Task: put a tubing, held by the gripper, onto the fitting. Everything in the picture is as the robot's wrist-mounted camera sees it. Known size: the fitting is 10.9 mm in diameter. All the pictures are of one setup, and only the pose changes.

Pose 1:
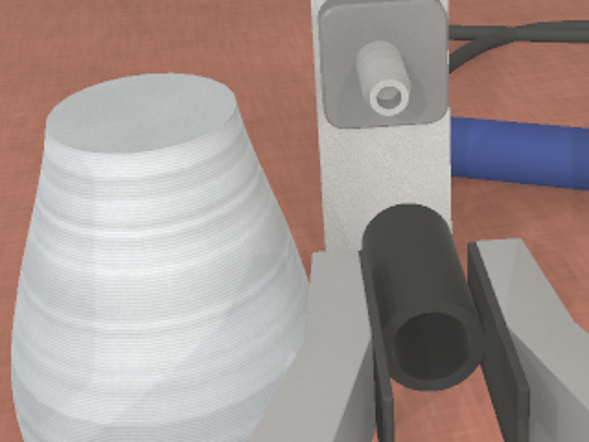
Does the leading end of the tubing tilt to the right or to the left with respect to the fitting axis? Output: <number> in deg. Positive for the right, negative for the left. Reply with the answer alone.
0
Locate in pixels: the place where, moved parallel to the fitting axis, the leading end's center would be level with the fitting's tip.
(374, 114)
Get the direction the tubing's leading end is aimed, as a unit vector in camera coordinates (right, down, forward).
[-0.03, -0.28, 0.96]

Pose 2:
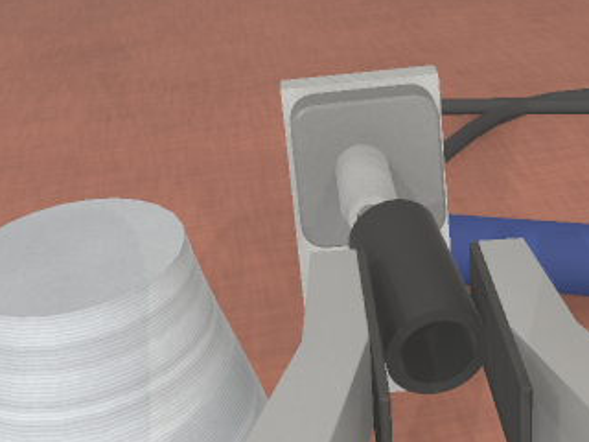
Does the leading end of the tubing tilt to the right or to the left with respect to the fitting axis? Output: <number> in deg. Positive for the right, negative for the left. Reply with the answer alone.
-5
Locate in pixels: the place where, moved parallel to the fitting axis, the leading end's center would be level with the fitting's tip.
(383, 195)
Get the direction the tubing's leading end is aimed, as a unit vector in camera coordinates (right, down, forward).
[-0.15, -0.37, 0.92]

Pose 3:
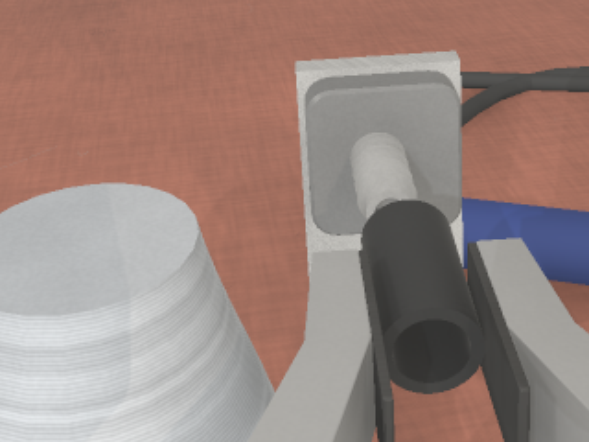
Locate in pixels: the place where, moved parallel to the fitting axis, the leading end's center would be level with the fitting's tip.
(399, 211)
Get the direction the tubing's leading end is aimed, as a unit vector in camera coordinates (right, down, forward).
[-0.03, -0.35, 0.94]

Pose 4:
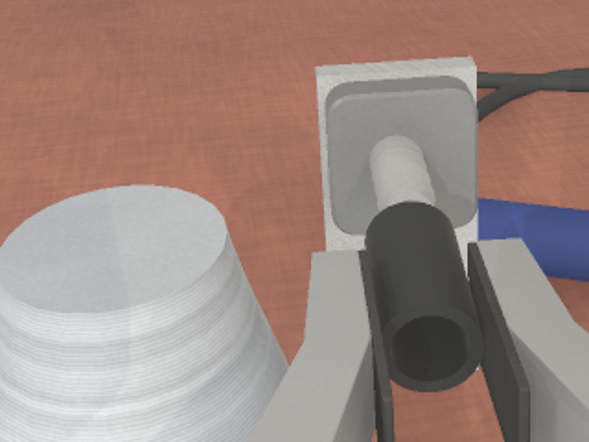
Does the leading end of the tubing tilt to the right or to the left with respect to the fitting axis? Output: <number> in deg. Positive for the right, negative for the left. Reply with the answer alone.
2
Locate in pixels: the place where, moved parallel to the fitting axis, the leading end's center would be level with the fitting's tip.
(399, 197)
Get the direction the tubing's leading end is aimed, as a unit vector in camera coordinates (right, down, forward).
[0.00, -0.32, 0.95]

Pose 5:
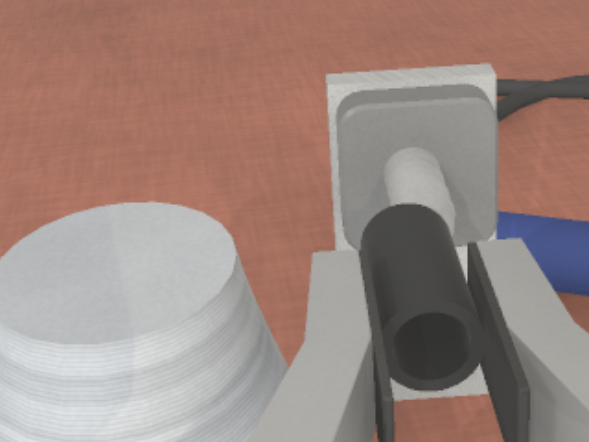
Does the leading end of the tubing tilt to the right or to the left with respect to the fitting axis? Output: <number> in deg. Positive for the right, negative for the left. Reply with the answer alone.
0
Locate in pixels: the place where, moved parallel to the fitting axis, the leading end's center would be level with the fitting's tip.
(403, 231)
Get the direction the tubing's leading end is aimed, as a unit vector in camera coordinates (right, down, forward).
[-0.03, -0.28, 0.96]

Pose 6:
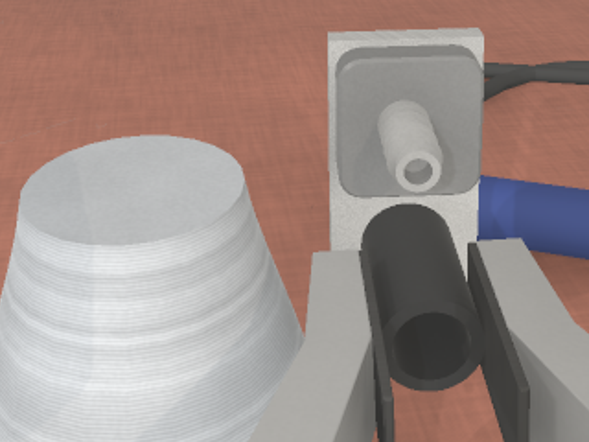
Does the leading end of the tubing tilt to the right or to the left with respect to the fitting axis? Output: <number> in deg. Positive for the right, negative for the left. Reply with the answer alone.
0
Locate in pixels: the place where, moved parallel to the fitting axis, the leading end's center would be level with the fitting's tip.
(391, 182)
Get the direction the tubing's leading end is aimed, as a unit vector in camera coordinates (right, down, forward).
[-0.03, -0.28, 0.96]

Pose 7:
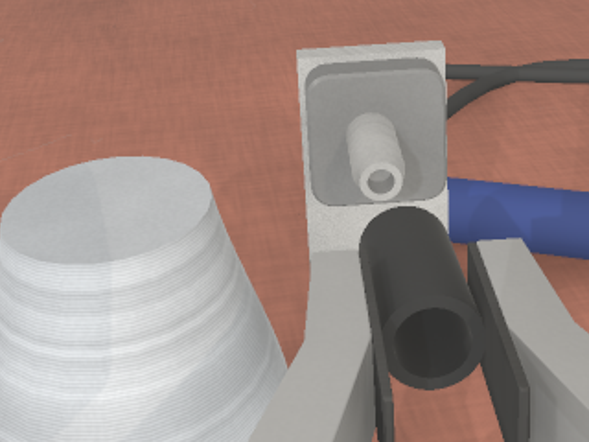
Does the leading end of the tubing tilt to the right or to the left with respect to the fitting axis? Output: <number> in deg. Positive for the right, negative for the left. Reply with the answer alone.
-2
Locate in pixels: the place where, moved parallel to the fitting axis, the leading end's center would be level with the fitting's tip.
(383, 163)
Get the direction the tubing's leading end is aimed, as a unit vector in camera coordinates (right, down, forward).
[-0.05, -0.24, 0.97]

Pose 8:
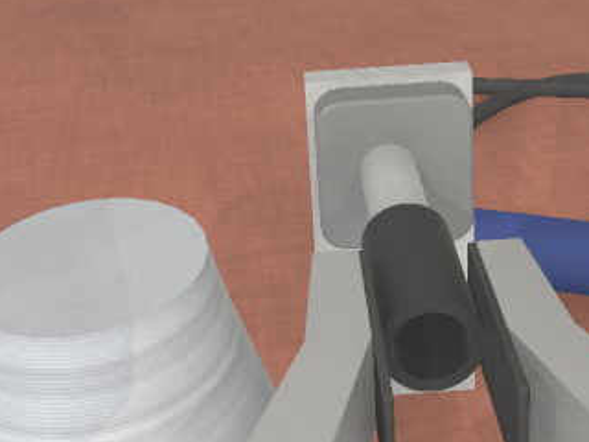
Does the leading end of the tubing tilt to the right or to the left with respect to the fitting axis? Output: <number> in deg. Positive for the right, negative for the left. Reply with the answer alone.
0
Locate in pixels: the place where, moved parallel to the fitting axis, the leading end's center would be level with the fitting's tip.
(402, 226)
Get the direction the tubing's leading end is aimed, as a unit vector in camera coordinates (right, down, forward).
[-0.03, -0.28, 0.96]
